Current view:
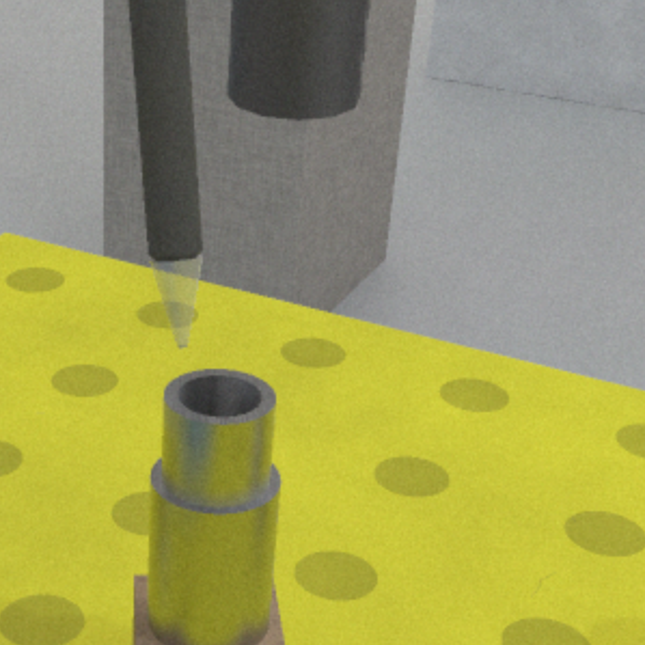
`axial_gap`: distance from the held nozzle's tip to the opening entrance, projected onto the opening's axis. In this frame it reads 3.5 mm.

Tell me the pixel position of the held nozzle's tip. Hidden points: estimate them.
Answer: [182, 346]
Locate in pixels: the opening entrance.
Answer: [219, 395]
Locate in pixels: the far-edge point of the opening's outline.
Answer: [220, 375]
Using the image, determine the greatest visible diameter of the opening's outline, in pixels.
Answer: 84
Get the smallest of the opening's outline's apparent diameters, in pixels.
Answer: 41
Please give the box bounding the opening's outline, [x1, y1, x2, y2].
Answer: [177, 375, 262, 416]
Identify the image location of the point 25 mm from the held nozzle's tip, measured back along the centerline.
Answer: [172, 206]
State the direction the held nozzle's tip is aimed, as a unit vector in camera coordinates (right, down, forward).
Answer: [0.09, 0.96, 0.28]
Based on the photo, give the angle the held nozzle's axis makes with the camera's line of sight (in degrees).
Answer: 79
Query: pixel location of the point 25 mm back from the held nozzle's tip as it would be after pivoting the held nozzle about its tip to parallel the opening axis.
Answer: [187, 216]
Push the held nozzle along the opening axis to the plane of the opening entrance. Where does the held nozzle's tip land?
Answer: [181, 363]
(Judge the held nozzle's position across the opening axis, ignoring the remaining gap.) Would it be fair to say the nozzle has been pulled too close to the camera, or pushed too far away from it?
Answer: pushed
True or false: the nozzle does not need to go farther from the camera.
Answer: True
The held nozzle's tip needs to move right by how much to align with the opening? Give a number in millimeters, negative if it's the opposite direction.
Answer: 7.0
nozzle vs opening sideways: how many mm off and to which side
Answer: 7.0 mm, left
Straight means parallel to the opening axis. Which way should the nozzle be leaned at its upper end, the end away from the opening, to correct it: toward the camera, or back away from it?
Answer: Toward the camera
